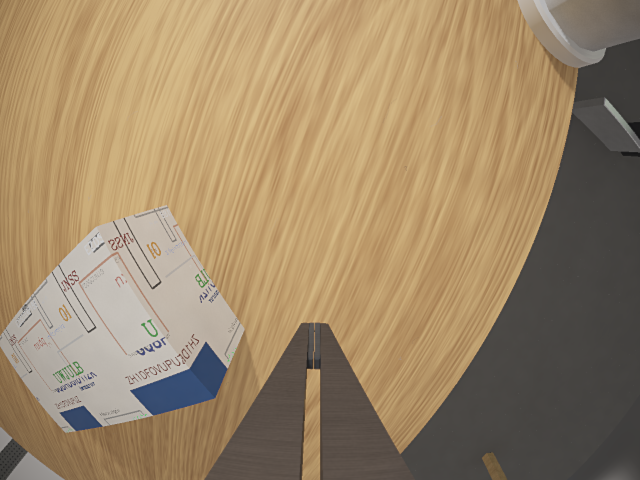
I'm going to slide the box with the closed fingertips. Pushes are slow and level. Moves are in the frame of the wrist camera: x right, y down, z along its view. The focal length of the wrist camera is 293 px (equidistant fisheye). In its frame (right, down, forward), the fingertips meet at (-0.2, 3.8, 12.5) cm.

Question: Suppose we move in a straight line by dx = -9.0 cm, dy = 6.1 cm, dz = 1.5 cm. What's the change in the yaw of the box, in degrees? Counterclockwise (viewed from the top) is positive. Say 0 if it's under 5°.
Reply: -17

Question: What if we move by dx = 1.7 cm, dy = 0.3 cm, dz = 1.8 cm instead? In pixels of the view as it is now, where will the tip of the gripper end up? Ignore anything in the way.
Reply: (349, 322)

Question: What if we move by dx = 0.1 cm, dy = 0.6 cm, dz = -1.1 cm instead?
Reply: (317, 348)

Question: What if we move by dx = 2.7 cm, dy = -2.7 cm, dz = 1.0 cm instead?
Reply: (372, 264)

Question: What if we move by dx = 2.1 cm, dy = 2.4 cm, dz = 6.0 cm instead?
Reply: (348, 334)

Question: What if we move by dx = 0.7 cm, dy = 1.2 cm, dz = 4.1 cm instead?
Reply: (327, 326)

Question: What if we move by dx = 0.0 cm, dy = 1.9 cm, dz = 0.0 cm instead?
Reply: (314, 366)

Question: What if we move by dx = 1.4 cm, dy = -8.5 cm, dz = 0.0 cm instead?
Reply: (345, 134)

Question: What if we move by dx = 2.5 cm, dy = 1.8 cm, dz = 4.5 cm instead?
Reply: (357, 333)
